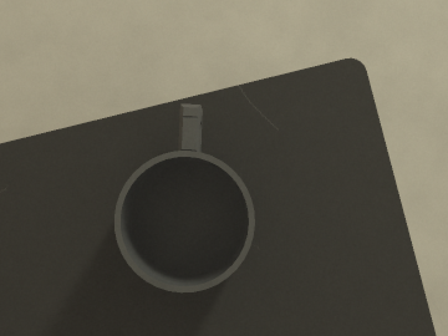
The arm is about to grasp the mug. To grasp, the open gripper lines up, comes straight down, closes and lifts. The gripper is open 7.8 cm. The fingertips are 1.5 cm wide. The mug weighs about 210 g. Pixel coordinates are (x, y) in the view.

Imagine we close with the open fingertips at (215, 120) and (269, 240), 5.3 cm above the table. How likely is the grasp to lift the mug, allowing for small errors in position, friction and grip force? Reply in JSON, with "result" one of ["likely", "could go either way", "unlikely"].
{"result": "unlikely"}
